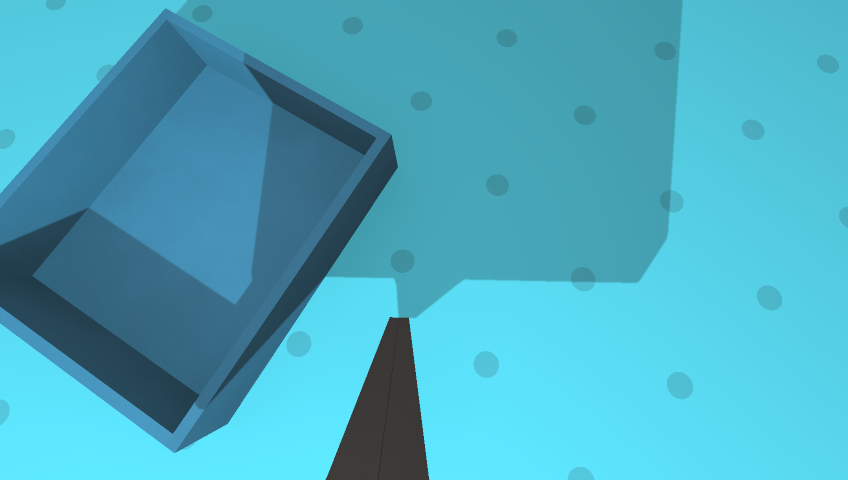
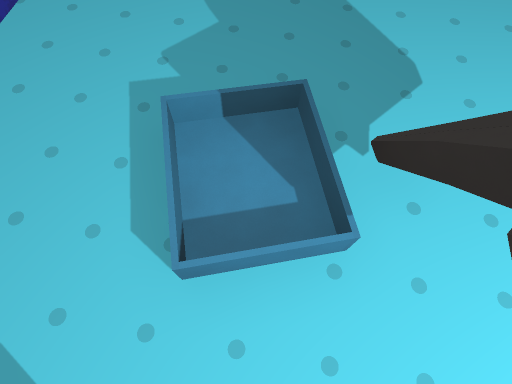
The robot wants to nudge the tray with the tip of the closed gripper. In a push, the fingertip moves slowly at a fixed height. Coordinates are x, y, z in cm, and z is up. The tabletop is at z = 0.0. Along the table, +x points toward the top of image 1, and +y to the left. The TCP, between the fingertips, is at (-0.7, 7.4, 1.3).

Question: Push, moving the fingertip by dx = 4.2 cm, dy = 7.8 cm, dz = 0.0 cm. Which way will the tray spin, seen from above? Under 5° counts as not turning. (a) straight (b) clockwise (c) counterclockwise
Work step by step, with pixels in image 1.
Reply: The push goes from (400, 331) to (207, 223).
In image 1, it goes mostly left.
The center of mass is at (204, 215). Projected to the push's height, it's at (198, 213).
The push's line passes through the center of mass.
Pushing left, through the center of mass, slides it with almost no turn.
Answer: a
